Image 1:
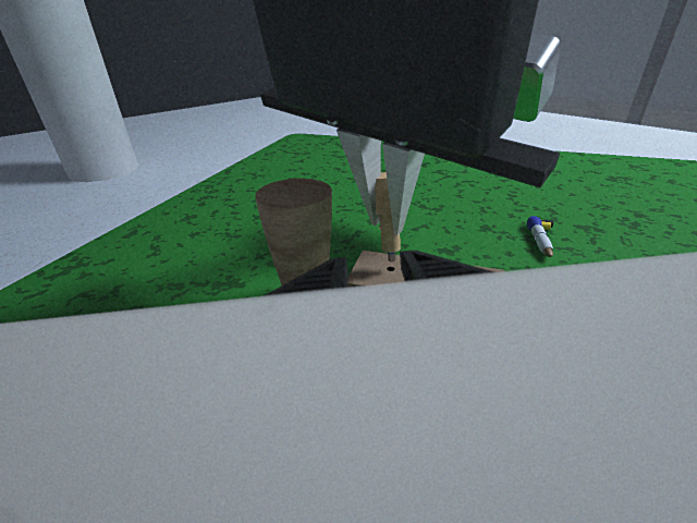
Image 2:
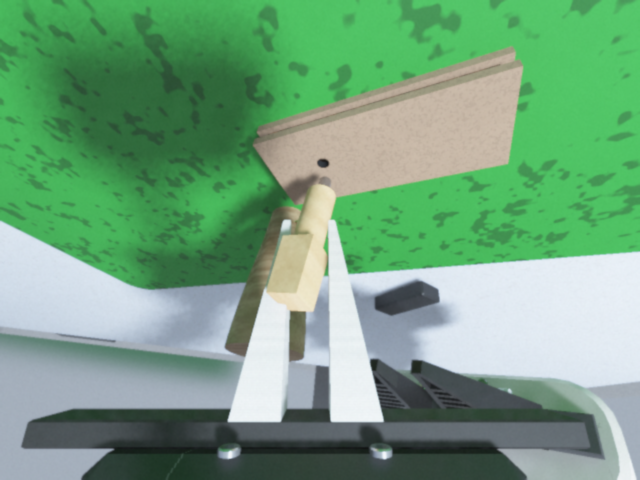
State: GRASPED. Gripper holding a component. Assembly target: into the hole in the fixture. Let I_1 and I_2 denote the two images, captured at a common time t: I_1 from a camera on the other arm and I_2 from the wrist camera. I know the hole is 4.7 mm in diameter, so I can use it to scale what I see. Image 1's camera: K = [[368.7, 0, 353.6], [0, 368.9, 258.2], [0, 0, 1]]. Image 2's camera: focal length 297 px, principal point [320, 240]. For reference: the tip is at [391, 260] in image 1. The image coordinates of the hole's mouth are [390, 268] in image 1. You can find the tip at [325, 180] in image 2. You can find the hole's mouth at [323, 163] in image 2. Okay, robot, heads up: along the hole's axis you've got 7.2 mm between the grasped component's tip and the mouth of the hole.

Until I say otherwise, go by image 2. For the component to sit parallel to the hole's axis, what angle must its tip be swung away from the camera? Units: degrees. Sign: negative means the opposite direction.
-1

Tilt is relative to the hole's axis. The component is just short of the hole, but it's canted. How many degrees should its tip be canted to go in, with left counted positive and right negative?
+7°

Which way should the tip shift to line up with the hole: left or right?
left

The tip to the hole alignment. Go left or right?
left

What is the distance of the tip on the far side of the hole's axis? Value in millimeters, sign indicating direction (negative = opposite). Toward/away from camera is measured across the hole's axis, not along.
1
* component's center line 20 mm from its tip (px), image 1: [389, 225]
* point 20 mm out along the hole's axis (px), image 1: [391, 237]
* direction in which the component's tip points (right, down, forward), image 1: [0.11, 0.89, 0.45]
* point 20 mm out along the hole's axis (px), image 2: [318, 206]
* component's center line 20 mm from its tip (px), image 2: [312, 224]
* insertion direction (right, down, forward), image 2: [0.09, -0.84, 0.54]
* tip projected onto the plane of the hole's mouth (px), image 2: [327, 166]
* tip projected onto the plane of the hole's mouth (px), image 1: [391, 271]

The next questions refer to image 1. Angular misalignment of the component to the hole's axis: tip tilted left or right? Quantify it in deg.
5 degrees right

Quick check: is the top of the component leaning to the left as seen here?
Yes.
